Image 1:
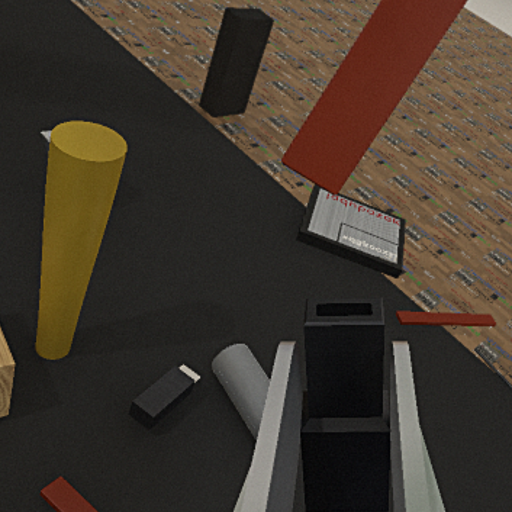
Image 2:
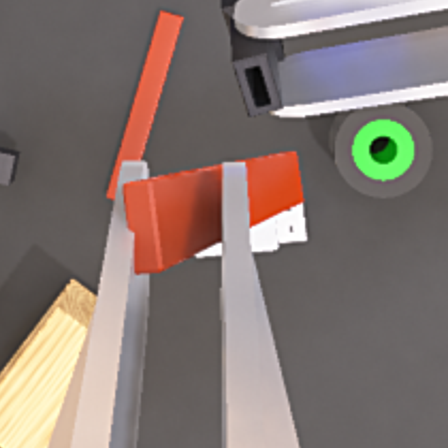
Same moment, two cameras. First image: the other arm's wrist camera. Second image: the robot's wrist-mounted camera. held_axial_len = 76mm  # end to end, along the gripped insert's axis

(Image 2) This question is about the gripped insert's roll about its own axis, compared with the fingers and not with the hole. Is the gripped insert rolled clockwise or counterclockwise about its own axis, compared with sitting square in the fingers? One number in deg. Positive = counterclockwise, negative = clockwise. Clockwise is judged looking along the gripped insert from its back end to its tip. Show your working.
Across its tip, its midline runs from (287, 151) to (295, 204)
Square in the fingers, that would run from (291, 151) to (291, 204)
So it's rolled about 9° counterclockwise
So: 9
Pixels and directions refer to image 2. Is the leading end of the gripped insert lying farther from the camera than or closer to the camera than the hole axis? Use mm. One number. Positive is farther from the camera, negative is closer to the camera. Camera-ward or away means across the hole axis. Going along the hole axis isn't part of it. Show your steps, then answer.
Image 2: tip at (291, 177), hole at (257, 86)
Image 1: tip at (308, 177), hole at (344, 309)
Let g be the gap along the axis, d the offset away from image 2's camera, and s the offset to the right in image 2
s ≈ 4.5 mm
In image 2 it looks 16.2 mm out along the axis: 0.49 g + 0.87 d - 0.02 s = 16.2
In image 1 it looks 18.5 mm out along the axis: 0.8 g + 0.1 d - 0.6 s = 18.5
Solving: g = 26.0 mm, d = 4.1 mm
So: 4.1
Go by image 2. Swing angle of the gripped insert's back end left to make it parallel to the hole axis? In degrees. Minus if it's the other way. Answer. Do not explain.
-12
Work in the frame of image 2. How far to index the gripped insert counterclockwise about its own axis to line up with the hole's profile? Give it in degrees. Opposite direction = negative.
3
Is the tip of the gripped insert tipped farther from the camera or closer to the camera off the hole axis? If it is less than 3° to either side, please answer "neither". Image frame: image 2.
Farther
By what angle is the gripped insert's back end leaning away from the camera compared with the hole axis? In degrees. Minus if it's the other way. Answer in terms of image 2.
-32
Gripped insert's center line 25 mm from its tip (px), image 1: (410, 20)
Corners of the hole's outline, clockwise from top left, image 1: (316, 303), (371, 302), (372, 315), (315, 316)
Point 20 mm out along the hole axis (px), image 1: (342, 202)
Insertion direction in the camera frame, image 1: [0.00, 0.86, 0.51]
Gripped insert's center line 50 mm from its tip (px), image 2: (212, 203)
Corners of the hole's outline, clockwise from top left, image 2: (243, 69), (260, 64), (272, 104), (255, 108)
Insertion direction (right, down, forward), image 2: [0.02, -0.43, 0.90]
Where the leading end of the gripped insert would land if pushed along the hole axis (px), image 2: (282, 102)
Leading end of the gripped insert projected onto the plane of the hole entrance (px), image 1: (315, 324)
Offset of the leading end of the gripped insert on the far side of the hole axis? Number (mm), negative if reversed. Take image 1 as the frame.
-3.6
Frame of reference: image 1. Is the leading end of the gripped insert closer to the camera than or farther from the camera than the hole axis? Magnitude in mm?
Closer, 3.6 mm
